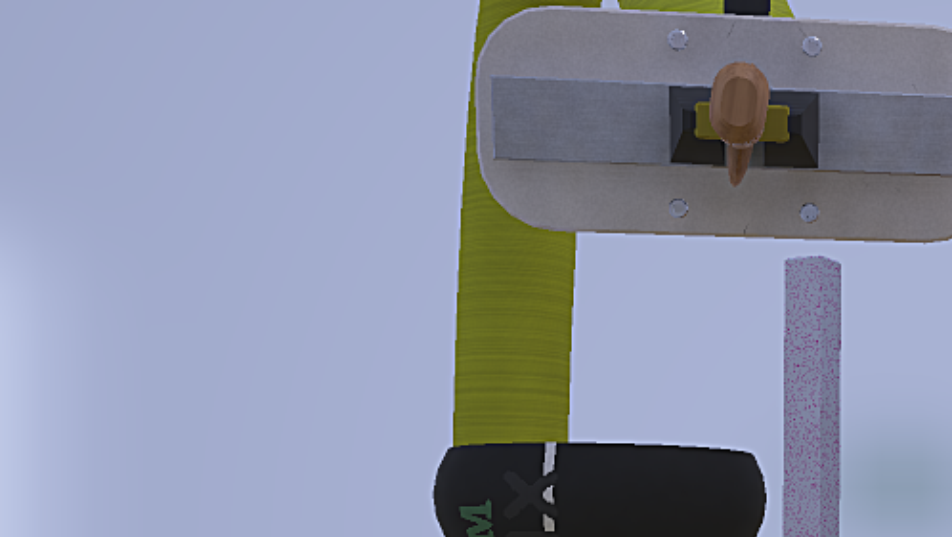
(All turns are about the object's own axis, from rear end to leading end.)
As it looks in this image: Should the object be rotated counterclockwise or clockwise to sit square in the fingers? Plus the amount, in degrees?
8° counterclockwise
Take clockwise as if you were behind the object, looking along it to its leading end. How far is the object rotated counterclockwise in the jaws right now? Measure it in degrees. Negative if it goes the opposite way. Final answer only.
8
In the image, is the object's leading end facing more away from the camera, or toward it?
Toward
